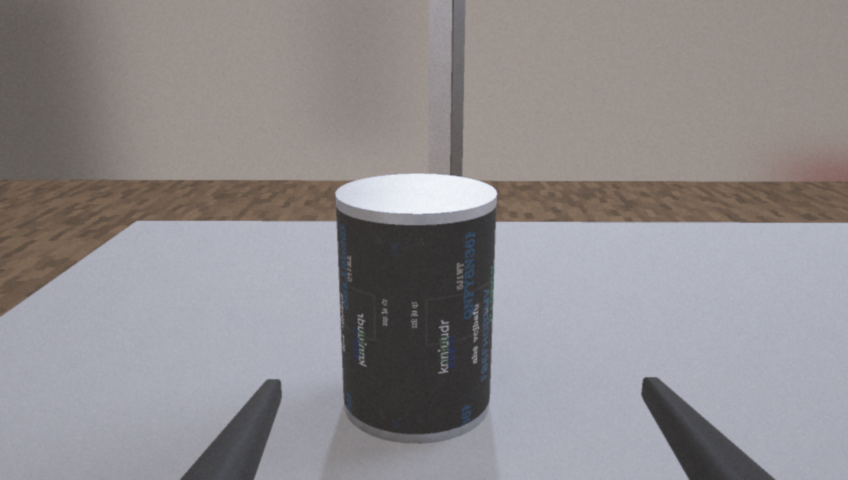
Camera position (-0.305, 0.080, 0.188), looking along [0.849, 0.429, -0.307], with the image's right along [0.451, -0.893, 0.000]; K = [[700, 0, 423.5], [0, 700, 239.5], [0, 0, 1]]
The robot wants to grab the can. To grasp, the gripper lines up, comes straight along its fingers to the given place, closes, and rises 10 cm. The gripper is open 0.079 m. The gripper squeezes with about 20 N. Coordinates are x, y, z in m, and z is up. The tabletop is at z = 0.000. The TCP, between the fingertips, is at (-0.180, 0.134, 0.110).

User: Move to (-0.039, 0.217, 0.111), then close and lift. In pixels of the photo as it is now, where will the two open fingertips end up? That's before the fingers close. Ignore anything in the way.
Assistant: (329, 198) and (508, 197)

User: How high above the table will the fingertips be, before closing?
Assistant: 0.111 m

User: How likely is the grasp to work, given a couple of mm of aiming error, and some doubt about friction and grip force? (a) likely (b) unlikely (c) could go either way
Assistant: c

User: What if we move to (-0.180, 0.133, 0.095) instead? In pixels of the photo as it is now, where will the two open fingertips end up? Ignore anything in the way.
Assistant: (290, 449) and (642, 447)

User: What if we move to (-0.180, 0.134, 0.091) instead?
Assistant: (286, 464) and (633, 462)

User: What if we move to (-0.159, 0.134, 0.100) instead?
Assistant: (337, 386) and (653, 384)

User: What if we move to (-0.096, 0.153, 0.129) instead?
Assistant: (392, 204) and (634, 203)

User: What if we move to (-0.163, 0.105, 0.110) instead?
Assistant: (435, 384) and (790, 382)

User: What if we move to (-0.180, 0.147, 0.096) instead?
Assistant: (241, 430) and (580, 428)

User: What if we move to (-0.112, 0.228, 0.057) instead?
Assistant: (203, 373) and (410, 372)
